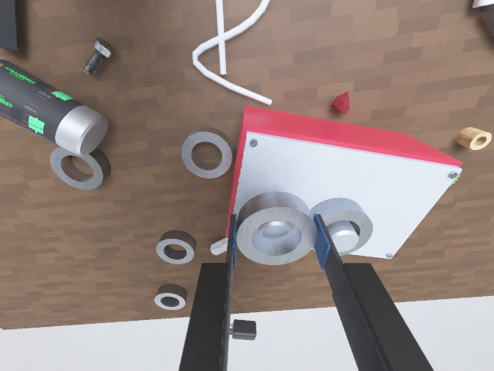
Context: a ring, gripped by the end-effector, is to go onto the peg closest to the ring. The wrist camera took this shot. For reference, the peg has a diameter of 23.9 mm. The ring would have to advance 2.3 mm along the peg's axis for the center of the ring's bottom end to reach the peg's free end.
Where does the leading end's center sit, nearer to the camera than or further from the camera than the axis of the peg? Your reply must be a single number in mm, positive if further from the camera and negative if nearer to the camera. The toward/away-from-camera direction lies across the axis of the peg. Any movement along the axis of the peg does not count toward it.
-15.7
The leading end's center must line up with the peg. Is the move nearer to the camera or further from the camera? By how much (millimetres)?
15.7 mm further
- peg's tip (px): x=275, y=234
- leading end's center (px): x=273, y=221
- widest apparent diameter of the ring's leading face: 74 px
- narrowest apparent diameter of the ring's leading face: 55 px
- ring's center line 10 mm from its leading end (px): x=275, y=231
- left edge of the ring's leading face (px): x=237, y=226
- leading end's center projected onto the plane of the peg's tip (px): x=273, y=219
